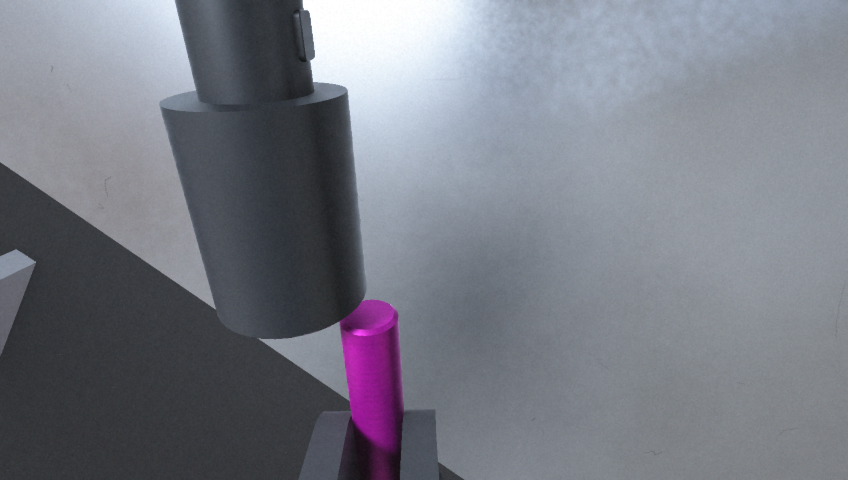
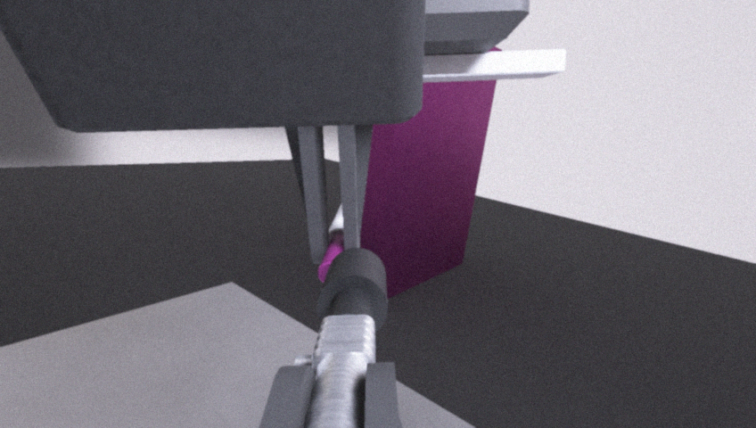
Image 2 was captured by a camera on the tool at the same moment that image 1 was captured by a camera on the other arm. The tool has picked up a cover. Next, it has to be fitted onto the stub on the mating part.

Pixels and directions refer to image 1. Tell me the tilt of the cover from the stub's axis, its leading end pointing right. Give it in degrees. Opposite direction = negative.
0.0

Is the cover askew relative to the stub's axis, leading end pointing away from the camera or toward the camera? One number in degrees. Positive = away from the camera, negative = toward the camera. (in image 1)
0.0

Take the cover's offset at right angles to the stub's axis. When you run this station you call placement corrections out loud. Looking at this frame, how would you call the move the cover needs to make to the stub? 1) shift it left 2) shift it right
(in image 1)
2

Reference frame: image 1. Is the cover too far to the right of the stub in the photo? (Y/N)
N
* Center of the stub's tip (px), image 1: (368, 313)
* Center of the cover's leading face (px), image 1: (294, 295)
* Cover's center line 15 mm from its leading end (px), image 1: (269, 157)
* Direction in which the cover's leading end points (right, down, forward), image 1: [0.03, 0.89, 0.46]
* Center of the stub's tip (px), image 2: (329, 273)
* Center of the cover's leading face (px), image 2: (356, 275)
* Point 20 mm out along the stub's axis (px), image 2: (319, 304)
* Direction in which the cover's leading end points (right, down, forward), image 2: [0.00, -0.22, 0.98]
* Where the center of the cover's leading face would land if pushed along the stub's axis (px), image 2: (357, 271)
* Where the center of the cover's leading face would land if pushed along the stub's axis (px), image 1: (298, 317)
